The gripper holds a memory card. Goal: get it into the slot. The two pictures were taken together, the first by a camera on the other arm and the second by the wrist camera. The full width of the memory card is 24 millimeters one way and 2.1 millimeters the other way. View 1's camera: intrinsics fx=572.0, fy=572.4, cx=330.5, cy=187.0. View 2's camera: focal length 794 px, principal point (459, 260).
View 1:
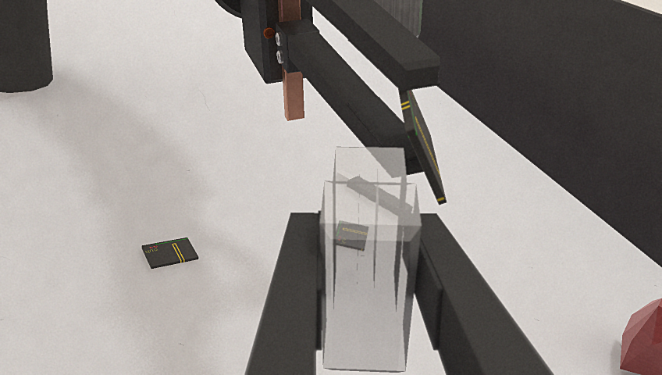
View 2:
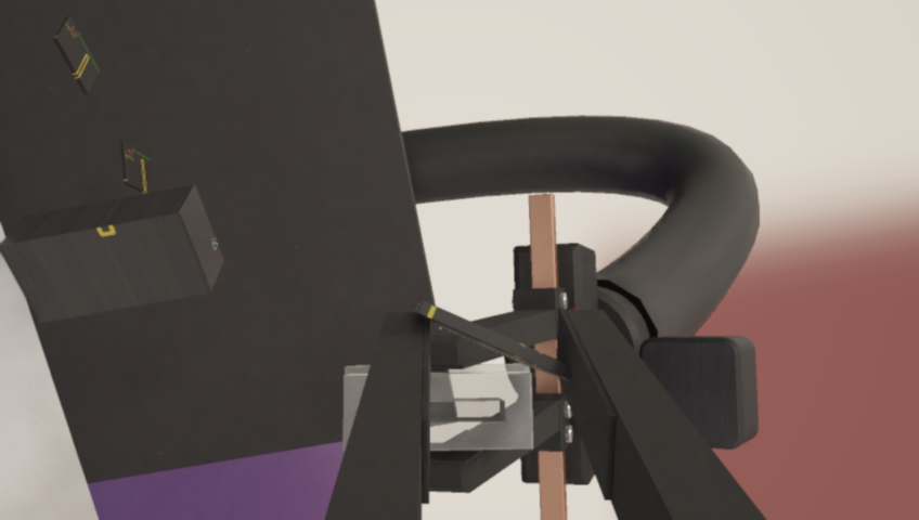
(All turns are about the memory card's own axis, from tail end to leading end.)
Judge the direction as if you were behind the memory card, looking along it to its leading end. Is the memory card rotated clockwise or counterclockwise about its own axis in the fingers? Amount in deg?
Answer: Clockwise, 24.4°
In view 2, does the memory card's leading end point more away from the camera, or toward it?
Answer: Away
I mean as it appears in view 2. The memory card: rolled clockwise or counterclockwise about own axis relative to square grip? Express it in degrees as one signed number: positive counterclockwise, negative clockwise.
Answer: -24.4
